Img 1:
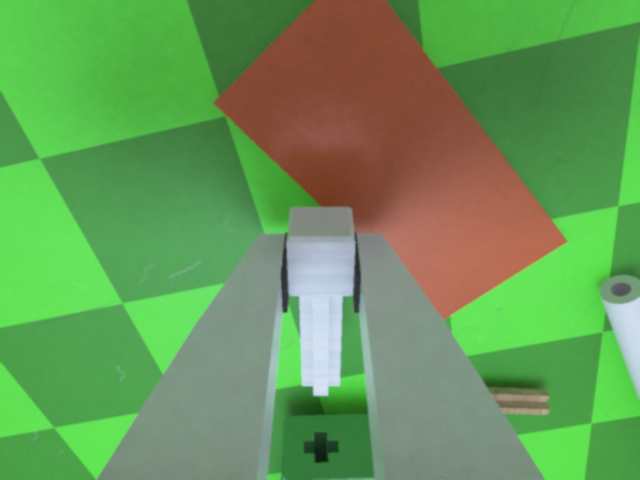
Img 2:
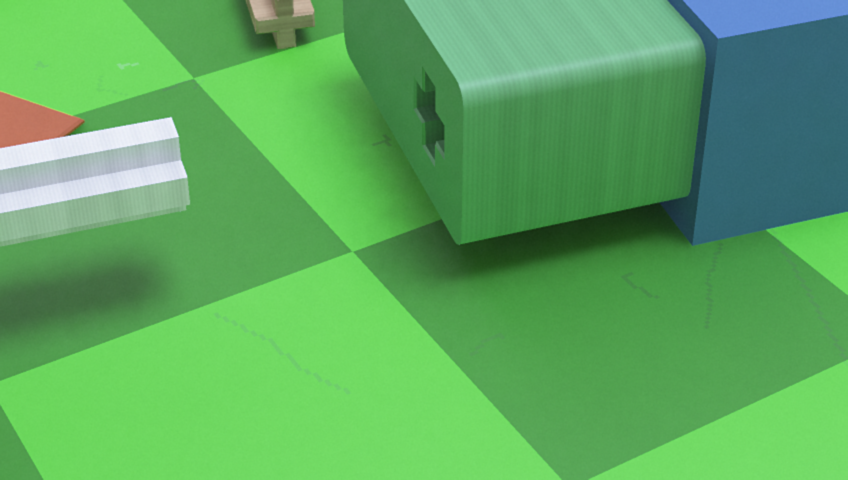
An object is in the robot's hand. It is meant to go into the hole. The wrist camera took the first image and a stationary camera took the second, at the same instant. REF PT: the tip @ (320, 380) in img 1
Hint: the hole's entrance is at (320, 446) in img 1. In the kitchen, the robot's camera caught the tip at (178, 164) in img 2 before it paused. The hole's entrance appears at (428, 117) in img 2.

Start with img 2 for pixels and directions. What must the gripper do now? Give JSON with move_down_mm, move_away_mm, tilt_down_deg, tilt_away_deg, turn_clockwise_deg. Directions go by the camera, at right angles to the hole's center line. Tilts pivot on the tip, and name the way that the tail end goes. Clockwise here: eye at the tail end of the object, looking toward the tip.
{"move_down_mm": 0.0, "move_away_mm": 0.0, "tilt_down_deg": 0, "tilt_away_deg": 0, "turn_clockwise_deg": -2}
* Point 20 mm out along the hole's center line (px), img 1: (320, 409)
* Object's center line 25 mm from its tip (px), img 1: (320, 321)
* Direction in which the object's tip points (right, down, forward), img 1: [0.00, 0.84, 0.55]
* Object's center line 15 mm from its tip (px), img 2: (62, 186)
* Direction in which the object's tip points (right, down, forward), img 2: [0.95, -0.20, 0.25]
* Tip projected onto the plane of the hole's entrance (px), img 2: (428, 116)
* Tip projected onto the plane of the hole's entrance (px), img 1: (320, 446)
